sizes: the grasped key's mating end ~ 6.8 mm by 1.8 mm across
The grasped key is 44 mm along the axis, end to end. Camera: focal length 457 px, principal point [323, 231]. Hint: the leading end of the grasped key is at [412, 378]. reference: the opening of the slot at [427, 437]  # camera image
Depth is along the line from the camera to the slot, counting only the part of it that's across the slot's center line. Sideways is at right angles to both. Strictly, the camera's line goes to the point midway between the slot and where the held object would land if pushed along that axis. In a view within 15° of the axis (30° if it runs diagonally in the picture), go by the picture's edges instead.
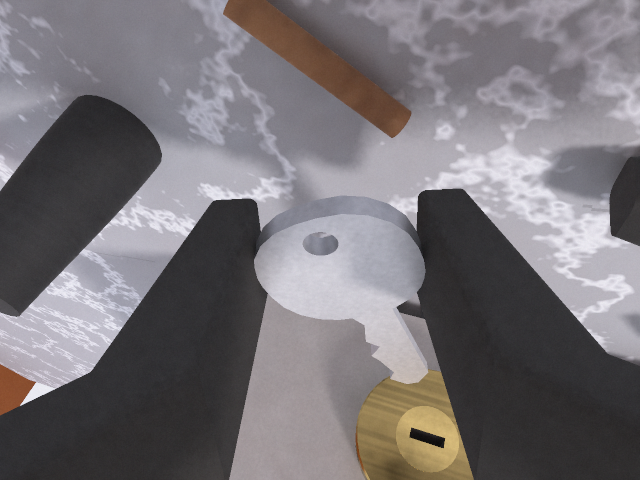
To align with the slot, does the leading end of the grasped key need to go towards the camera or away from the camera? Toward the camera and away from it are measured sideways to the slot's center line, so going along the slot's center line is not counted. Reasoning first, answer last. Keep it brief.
Leading end at [412, 378], slot at [427, 437]
Gap along the axis ≈ 23.3 mm
Pushed straight in, it lands at [402, 415]
Its miss has a component of 9.1 px away from the camera
Scale that way ≈ 4.82 px/mm
Offset = 9.1 / 4.82 = 1.9 mm
Answer: Towards
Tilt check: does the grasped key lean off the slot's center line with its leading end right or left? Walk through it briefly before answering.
Leading end at [412, 378]
30 mm back along its center line: [350, 282]
If it were straight, that would be at [435, 292]
The difference has a component of 83.0 px left
At about 8.13 px/mm, that's 83.0 / 8.13 = 10.2 mm
Its back end leans asin(10.2 / 30) = 20° that way, so its leading end points right
Answer: Right
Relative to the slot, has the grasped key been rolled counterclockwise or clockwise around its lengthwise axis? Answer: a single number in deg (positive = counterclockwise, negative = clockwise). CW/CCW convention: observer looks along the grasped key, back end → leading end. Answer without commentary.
+19
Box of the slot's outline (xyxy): [409, 427, 445, 448]
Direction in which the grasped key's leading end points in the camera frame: [0.39, 0.62, 0.68]
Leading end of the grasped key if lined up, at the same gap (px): [443, 404]
